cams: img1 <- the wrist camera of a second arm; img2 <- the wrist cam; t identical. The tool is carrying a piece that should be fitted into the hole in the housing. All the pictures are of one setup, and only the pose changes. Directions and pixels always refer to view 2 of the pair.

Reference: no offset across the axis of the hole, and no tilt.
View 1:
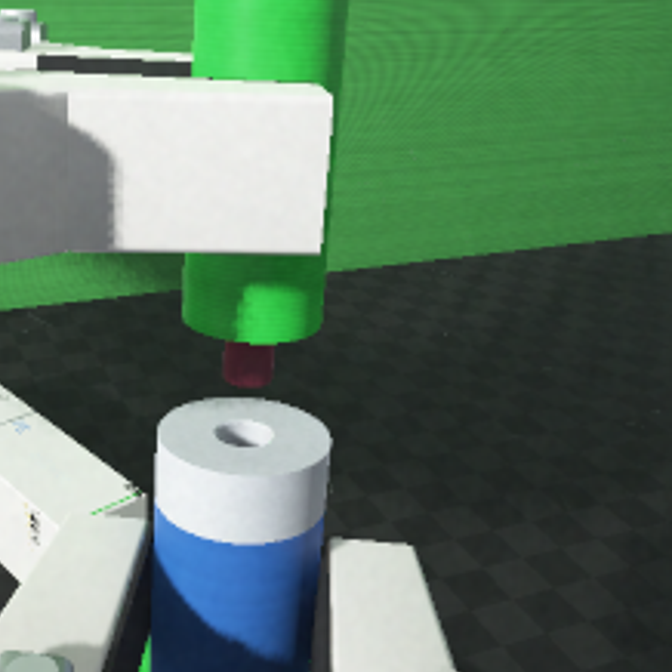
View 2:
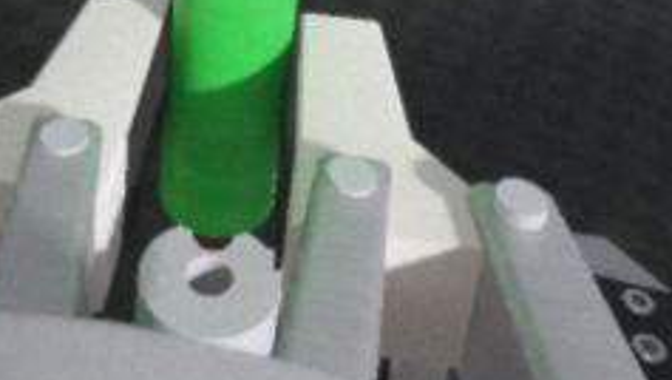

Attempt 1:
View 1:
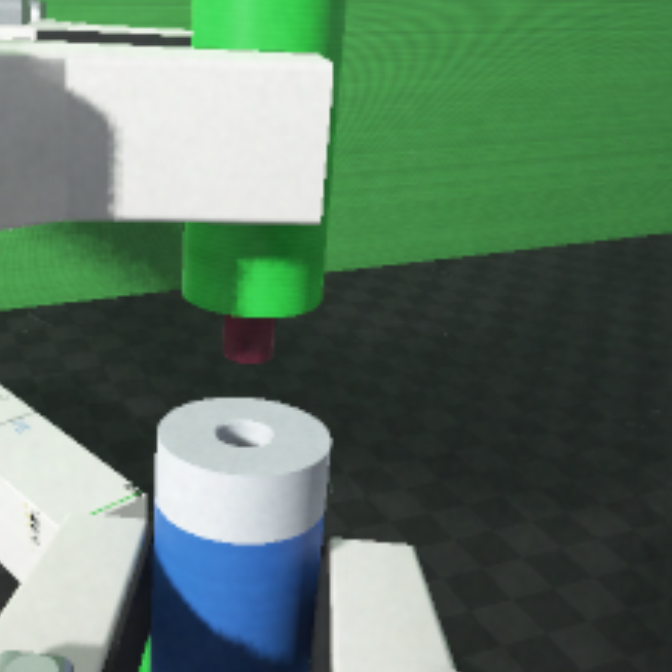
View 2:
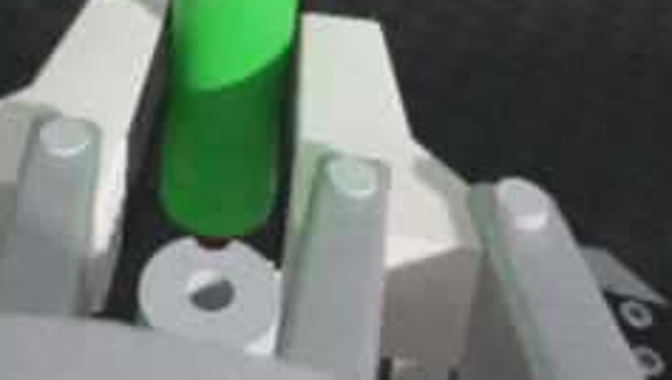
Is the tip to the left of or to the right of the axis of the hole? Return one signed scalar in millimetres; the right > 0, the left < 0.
-0.3
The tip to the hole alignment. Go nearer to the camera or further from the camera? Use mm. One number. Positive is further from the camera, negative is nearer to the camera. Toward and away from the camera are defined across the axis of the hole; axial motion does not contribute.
0.1
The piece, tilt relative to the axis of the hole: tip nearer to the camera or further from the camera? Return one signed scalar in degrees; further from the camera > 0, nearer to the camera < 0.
0
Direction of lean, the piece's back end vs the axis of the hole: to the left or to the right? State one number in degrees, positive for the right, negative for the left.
0
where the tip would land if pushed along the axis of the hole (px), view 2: (208, 291)

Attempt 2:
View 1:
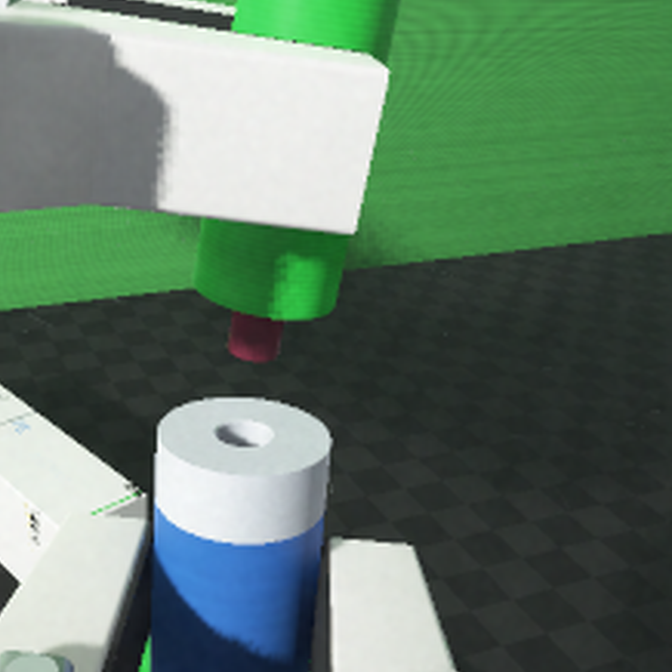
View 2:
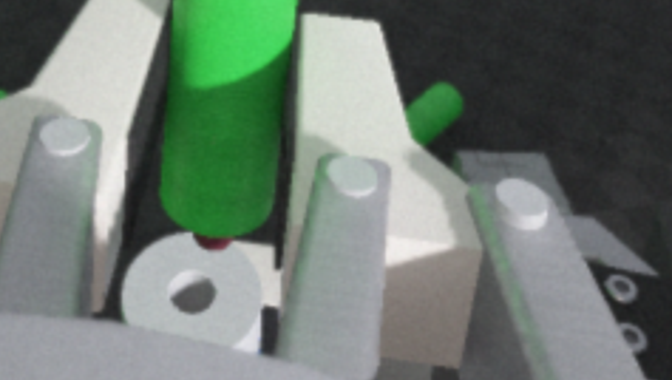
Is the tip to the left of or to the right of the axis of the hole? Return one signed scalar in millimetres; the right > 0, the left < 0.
2.8
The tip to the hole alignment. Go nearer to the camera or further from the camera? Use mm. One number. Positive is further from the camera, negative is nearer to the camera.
0.3
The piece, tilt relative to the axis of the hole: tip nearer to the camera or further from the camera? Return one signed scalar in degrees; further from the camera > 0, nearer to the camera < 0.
-6
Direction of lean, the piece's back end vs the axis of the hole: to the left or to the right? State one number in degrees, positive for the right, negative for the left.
4
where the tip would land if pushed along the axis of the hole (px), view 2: (212, 293)
